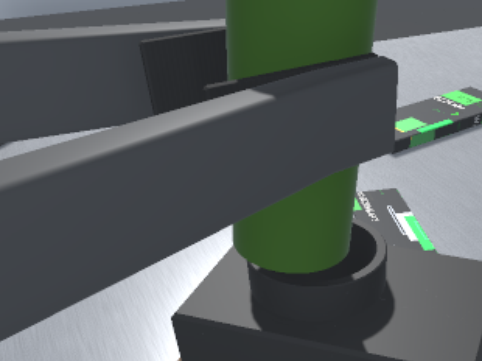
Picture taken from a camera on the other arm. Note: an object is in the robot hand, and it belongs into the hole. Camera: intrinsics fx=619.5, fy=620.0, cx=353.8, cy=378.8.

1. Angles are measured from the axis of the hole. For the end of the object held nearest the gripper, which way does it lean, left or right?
right
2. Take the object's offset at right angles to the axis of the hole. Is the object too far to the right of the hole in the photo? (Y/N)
N
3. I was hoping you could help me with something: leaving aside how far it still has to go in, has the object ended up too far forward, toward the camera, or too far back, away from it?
forward
